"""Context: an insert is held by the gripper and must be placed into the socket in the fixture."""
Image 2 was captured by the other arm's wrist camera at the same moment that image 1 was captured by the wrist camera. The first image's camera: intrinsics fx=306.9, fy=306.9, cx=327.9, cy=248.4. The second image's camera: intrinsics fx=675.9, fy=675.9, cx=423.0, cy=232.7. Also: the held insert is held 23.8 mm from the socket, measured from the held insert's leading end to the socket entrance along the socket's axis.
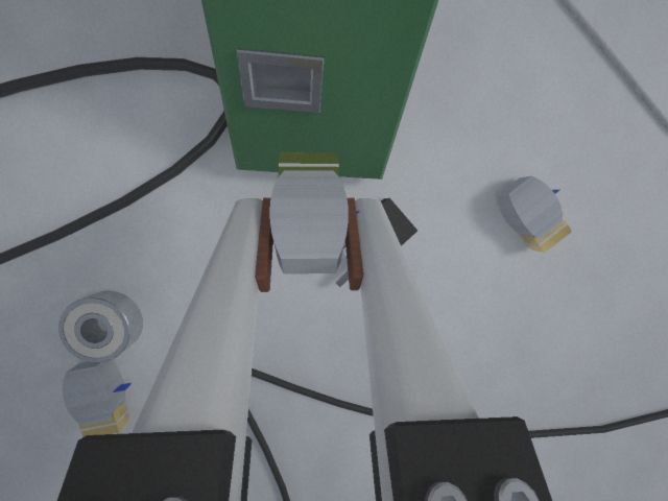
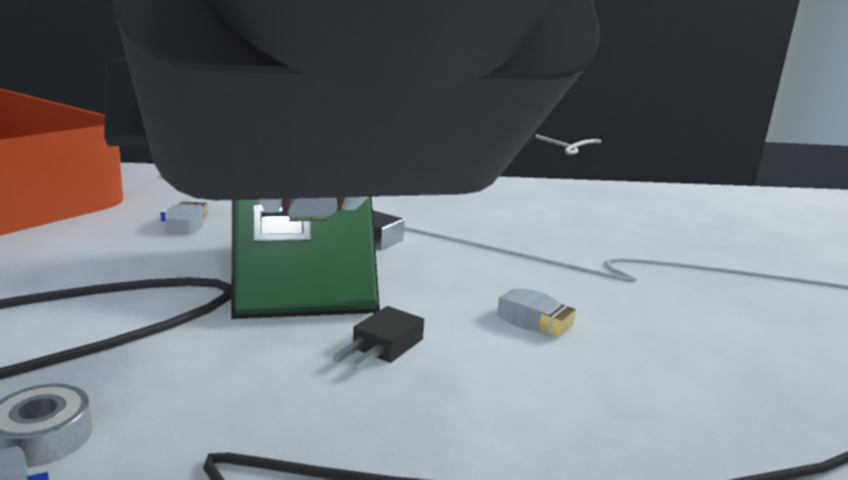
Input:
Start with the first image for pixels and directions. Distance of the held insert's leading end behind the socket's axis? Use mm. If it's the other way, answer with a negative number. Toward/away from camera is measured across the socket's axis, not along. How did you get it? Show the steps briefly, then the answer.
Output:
The first image: leading end at (308, 162), socket at (281, 84)
The second image: leading end at (307, 212), socket at (282, 222)
Let g be the gap along the axis, d the offset away from the first image's camera, and s the offset to the right in the first image
s ≈ 9.1 mm
In the first image it looks 15.3 mm out along the axis: 0.49 g + 0.87 d - 0.08 s = 15.3
In the second image it looks 3.7 mm out along the axis: 0.37 g - 0.93 d - 0.04 s = 3.7
Solving: g = 23.7 mm, d = 5.1 mm
Final answer: 5.1

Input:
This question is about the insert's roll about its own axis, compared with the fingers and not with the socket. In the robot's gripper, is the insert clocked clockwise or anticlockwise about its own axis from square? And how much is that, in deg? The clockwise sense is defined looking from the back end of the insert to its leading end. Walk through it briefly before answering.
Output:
Across its leading end, its midline runs from (282, 162) to (335, 163)
Square in the fingers, that would run from (282, 162) to (335, 163)
So it's rolled about 0°
Final answer: 0 degrees

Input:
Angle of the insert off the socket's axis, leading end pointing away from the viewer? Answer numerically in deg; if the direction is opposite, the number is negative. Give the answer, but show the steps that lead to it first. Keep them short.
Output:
If it were straight, the insert would be seen about 41° from end-on
It's seen about 45° from end-on
Its back end leans 45 - 41 = 4° away from the viewer, so its leading end points toward the viewer
Final answer: -4

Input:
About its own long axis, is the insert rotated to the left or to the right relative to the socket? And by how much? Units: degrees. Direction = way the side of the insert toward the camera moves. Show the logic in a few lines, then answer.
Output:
Across its leading end, its midline runs from (282, 162) to (335, 163)
Matched to the socket, that would run from (282, 161) to (335, 163)
So it's rolled about 2° to the left
Final answer: Left, 2 degrees
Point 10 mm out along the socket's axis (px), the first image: (278, 105)
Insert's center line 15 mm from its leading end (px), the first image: (309, 211)
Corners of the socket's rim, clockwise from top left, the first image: (250, 65), (311, 70), (309, 102), (254, 98)
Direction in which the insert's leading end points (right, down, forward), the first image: [-0.04, -0.87, 0.49]
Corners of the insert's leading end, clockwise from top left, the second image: (288, 204), (324, 203), (325, 220), (289, 222)
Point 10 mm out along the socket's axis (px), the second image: (282, 212)
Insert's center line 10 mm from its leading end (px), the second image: (309, 203)
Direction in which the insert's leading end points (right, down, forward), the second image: [-0.25, 0.29, 0.92]
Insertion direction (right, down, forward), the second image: [-0.20, 0.35, 0.91]
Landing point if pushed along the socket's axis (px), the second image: (304, 235)
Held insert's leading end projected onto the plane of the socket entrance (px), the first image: (311, 107)
